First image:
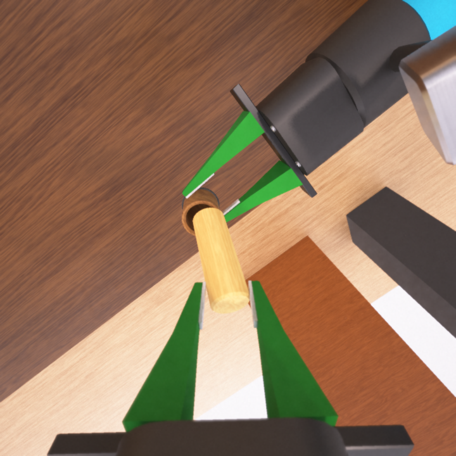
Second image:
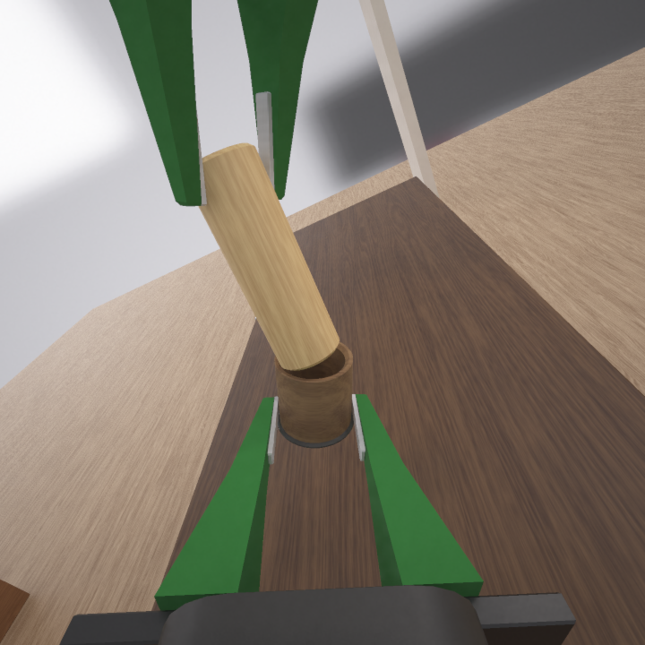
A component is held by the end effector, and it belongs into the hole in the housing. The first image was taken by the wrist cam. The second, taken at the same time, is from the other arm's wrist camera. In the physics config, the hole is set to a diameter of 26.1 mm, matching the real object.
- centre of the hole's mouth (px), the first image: (201, 219)
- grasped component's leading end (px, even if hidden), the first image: (208, 218)
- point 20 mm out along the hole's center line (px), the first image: (202, 229)
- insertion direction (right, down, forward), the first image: [-0.11, -0.42, 0.90]
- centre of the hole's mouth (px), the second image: (313, 356)
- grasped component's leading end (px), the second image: (311, 353)
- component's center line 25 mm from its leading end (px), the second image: (284, 297)
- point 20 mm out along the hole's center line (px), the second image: (312, 313)
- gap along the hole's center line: 5.5 mm
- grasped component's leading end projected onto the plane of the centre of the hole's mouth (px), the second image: (311, 365)
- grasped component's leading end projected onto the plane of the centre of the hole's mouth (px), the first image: (207, 215)
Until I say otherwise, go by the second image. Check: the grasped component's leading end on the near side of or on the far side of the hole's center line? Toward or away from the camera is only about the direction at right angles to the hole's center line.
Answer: near side
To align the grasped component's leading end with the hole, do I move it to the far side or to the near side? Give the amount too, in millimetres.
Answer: 5.9 mm to the far side
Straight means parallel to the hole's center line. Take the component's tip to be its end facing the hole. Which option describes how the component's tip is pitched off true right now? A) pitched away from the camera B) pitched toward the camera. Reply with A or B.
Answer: B
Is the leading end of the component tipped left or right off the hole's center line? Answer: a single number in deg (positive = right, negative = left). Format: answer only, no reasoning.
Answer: 21
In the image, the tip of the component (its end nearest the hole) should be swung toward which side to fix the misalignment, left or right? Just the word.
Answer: left
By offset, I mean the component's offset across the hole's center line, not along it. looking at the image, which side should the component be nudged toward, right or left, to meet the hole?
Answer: right
